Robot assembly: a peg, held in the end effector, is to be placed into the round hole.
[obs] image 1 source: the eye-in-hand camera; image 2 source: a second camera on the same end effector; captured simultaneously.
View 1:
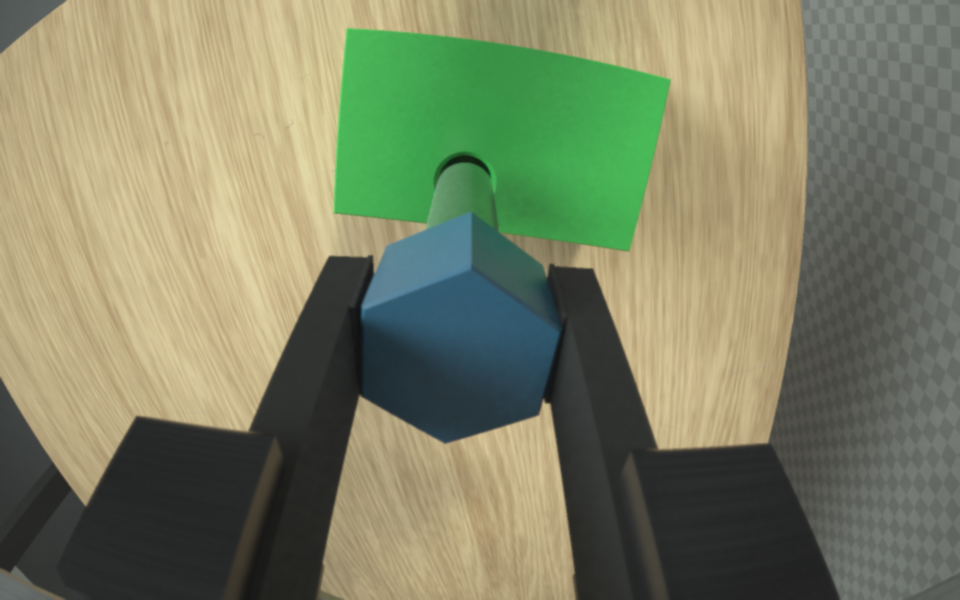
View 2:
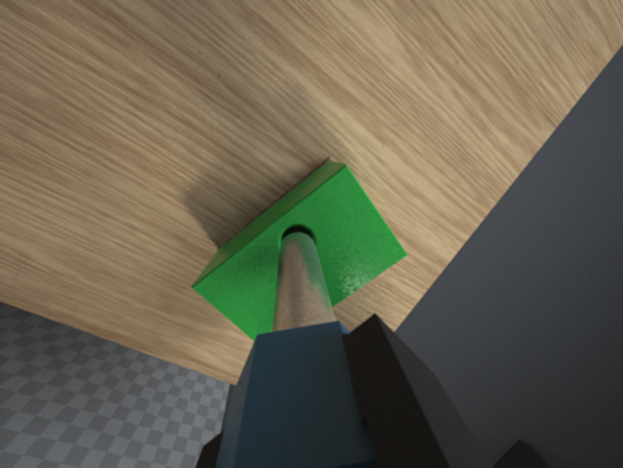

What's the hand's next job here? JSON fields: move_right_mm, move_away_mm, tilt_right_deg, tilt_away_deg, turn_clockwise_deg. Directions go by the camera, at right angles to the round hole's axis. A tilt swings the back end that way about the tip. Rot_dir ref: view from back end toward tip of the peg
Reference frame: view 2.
{"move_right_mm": 0.1, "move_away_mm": 0.0, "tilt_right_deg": 0, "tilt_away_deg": 0, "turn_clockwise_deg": 0}
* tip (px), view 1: (464, 190)
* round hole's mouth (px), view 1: (465, 182)
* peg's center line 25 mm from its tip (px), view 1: (463, 213)
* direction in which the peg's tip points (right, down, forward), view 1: [-0.02, -0.47, 0.88]
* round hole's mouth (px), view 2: (297, 242)
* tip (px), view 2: (297, 249)
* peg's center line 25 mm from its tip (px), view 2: (299, 272)
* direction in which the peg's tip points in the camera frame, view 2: [-0.09, -0.33, 0.94]
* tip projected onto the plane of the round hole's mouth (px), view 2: (297, 242)
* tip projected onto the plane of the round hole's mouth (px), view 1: (465, 182)
